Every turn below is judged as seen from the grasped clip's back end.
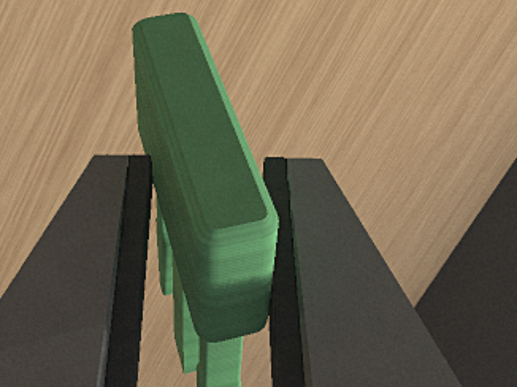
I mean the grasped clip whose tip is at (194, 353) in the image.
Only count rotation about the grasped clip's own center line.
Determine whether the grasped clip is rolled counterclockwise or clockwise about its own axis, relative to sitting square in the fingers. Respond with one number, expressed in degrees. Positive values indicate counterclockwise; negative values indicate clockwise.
+16
